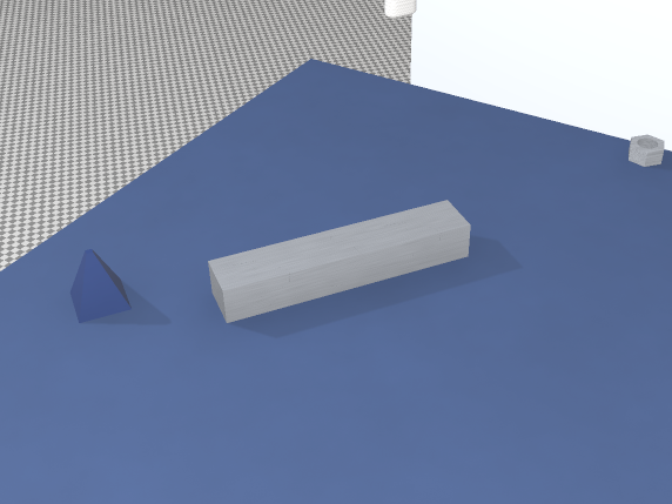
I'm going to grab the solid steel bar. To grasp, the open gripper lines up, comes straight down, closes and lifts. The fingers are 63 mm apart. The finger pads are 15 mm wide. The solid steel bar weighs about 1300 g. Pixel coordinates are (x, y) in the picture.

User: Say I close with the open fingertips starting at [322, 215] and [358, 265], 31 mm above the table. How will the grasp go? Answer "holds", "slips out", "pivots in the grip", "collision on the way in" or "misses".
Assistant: misses
